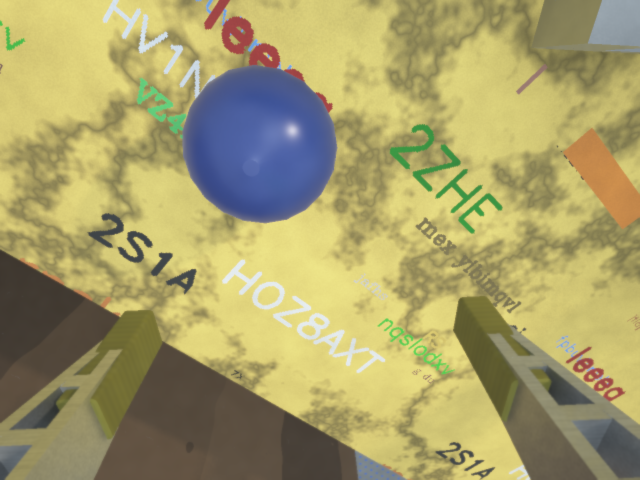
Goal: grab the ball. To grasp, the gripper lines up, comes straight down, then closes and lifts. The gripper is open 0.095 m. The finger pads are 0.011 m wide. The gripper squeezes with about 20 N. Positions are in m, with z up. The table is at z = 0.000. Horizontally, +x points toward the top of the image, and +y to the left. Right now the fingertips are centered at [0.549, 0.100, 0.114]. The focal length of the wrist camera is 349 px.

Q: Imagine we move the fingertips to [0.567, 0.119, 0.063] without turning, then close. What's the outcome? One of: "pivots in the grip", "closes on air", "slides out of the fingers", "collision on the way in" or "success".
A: slides out of the fingers

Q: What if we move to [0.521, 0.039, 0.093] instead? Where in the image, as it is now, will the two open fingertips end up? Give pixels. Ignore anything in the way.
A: [340, 343] and [568, 333]

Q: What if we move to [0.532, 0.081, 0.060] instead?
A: [248, 278] and [445, 270]

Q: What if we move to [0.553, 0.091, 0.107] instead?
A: [190, 302] and [474, 290]

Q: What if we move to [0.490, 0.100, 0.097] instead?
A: [201, 407] and [417, 398]
